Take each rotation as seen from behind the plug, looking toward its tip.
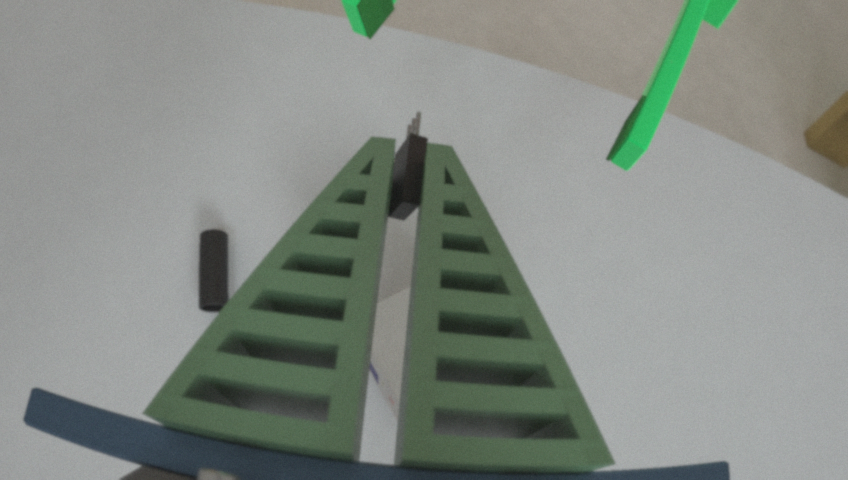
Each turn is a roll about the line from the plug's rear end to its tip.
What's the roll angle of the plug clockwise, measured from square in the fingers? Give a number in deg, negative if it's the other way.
17

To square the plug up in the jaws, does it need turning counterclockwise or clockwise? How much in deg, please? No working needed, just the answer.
counterclockwise, 17 degrees
